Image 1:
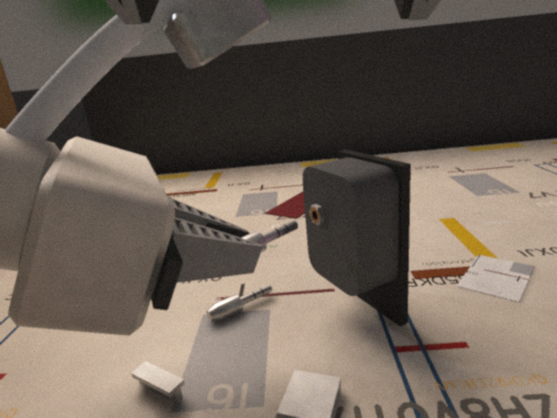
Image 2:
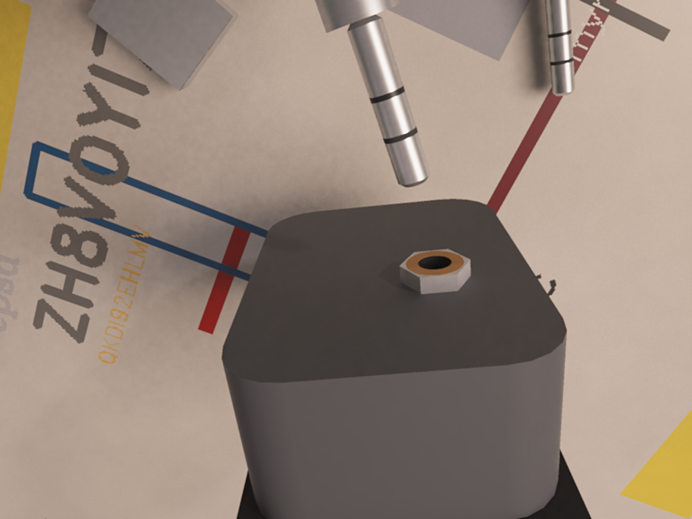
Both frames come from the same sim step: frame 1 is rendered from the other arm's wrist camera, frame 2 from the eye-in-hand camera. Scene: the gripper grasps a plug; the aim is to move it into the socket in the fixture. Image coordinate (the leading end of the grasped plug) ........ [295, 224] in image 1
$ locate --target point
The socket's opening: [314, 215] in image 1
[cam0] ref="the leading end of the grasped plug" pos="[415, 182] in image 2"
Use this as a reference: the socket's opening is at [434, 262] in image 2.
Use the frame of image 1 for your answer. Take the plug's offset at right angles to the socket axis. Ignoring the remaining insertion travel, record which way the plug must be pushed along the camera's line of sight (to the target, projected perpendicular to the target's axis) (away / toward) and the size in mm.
Away, 2.0 mm

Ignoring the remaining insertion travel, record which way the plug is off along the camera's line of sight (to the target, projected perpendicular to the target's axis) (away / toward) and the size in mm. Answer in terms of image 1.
Toward, 2.0 mm

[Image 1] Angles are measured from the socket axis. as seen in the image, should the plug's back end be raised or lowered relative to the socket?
it should be raised.

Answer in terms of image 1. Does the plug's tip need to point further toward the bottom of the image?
Yes

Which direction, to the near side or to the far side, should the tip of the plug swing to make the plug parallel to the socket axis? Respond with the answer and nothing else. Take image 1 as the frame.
near side
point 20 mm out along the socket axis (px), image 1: [288, 222]
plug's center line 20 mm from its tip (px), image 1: [272, 235]
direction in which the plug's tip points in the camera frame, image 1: [0.74, -0.32, 0.60]
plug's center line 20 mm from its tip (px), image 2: [381, 77]
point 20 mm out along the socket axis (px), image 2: [429, 163]
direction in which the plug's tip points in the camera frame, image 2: [0.34, 0.86, 0.37]
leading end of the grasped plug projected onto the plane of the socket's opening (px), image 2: [420, 261]
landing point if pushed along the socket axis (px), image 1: [317, 217]

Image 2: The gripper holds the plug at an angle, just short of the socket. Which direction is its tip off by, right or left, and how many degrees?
Right, 14 degrees
